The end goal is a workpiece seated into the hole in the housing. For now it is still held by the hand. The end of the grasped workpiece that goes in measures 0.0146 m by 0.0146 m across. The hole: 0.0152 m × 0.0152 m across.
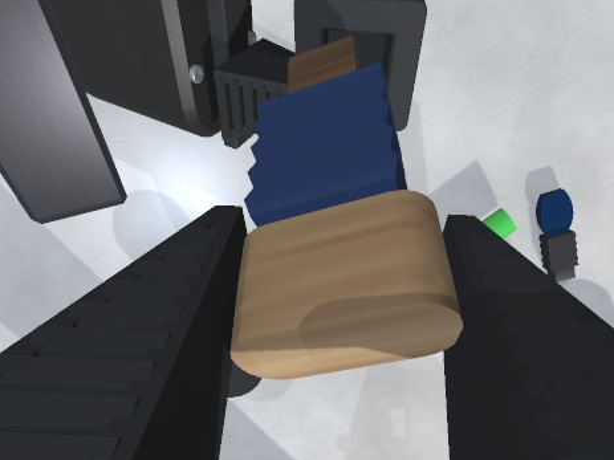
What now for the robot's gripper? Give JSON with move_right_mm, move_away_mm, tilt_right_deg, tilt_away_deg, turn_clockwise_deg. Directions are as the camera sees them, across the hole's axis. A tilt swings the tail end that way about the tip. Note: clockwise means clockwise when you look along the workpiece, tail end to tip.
{"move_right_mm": 5.9, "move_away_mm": -0.9, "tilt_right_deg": -4, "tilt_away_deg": -5, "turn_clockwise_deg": 20}
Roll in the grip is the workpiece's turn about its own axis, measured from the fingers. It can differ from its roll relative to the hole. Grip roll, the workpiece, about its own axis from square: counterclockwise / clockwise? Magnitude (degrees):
counterclockwise, 19°
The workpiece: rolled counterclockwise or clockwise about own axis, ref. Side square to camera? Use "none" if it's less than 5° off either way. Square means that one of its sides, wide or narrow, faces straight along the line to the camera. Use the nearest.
counterclockwise
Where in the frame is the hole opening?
(356, 70)
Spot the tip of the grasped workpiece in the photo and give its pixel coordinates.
(330, 74)
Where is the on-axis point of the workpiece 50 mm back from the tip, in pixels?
(337, 228)
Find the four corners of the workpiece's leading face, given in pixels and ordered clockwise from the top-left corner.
(295, 56), (348, 37), (363, 91), (314, 107)
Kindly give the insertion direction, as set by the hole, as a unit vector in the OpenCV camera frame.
[0.04, -0.79, 0.62]
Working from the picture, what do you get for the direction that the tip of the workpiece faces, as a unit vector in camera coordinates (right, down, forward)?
[-0.03, -0.84, 0.55]
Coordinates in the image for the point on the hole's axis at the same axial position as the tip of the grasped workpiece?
(356, 72)
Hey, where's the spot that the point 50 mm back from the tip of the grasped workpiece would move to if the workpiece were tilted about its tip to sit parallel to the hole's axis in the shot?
(315, 208)
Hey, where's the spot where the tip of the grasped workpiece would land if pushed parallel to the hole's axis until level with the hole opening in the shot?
(330, 72)
